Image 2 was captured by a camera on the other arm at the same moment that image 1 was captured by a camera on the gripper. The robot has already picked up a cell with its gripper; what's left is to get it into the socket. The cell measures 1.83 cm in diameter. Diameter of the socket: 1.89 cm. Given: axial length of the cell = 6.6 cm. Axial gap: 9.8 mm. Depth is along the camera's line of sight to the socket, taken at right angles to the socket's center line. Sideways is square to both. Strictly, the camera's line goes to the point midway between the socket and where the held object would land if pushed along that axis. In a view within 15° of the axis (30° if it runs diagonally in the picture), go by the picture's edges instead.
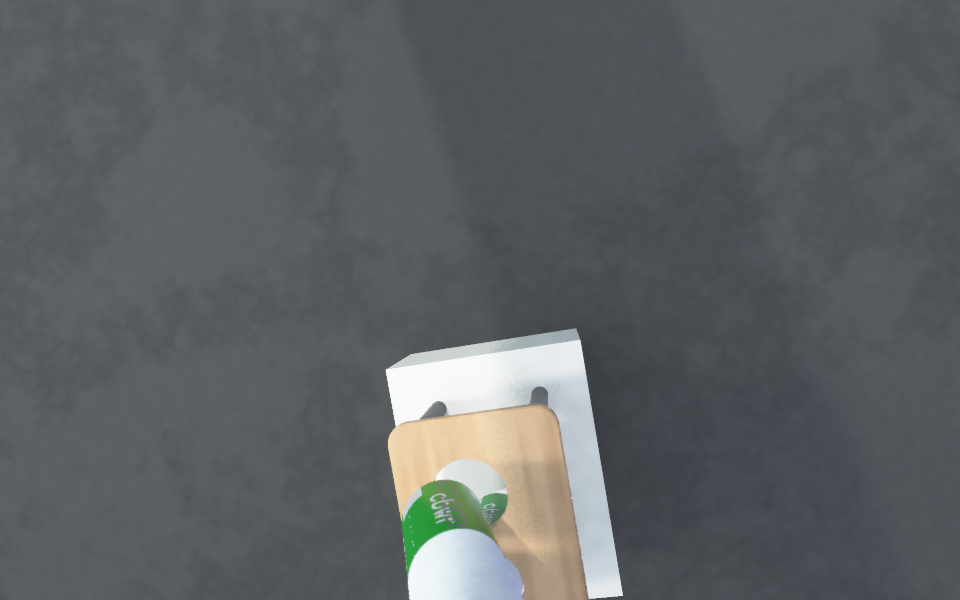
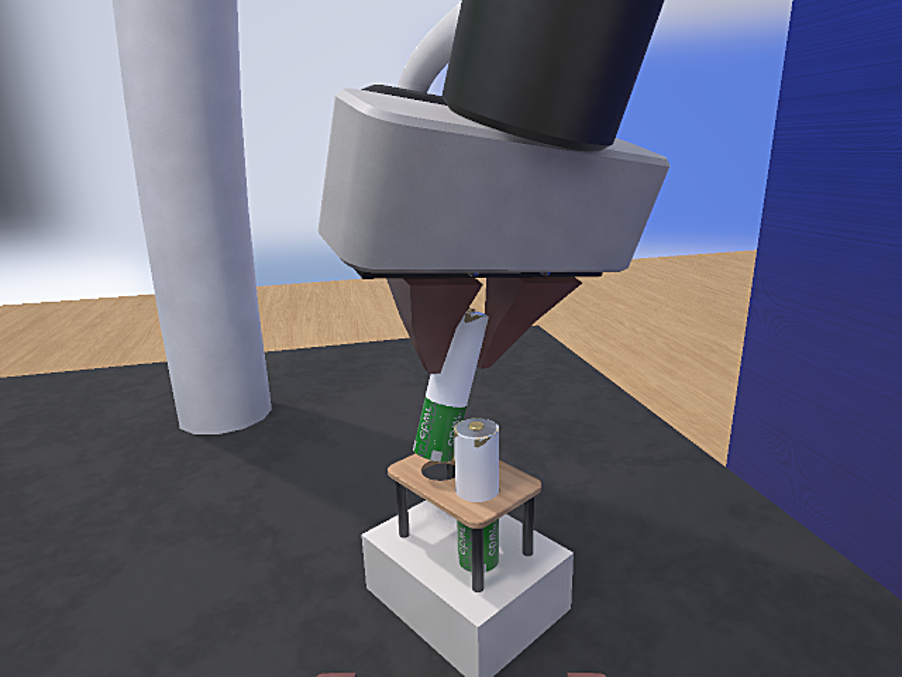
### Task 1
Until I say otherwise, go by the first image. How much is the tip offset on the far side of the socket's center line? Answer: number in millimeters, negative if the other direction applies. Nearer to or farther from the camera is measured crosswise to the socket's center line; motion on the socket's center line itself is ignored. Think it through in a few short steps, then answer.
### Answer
The first image: tip at (442, 518), socket at (469, 497)
The second image: tip at (433, 454), socket at (441, 469)
Let g be the gap along the axis, d the offset away from the first image's camera, and s the offset to the right in the first image
s ≈ -4.0 mm
In the first image it looks 6.4 mm out along the axis: 0.41 g + 0.91 d + 0.03 s = 6.4
In the second image it looks 6.6 mm out along the axis: 0.86 g - 0.51 d + 0.08 s = 6.6
Solving: g = 9.7 mm, d = 2.8 mm
So: +2.8
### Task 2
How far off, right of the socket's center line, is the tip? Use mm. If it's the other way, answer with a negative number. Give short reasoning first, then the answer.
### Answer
Tip at (442, 518), socket at (469, 497)
Gap along the axis ≈ 9.8 mm
Pushed straight in, it lands at (450, 500)
Its miss has a component of 16.4 px left
Scale that way ≈ 4.13 px/mm
Offset = 16.4 / 4.13 = 4.0 mm
So: -4.0
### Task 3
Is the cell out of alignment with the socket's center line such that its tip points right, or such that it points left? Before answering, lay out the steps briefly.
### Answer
Tip at (442, 518)
30 mm back along its center line: (462, 592)
If it were straight, that would be at (408, 594)
The difference has a component of 49.5 px right
At about 5.78 px/mm, that's 49.5 / 5.78 = 8.6 mm
Its back end leans asin(8.6 / 30) = 17° that way, so its tip points left
So: left
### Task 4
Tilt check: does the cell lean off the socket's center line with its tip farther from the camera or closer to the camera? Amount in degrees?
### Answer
farther, 7°
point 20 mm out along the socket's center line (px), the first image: (454, 536)
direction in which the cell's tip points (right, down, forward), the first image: [-0.18, -0.05, 0.98]
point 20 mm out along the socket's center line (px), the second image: (440, 429)
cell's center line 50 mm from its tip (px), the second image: (459, 344)
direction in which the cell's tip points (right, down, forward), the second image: [-0.23, 0.96, 0.14]
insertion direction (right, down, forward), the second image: [0.02, 0.95, 0.32]
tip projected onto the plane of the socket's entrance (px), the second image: (434, 473)
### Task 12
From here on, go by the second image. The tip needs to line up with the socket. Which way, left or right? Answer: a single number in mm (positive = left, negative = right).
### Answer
-3.5
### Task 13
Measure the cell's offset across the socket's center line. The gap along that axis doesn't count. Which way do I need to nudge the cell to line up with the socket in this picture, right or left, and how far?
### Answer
Right, 3.5 mm
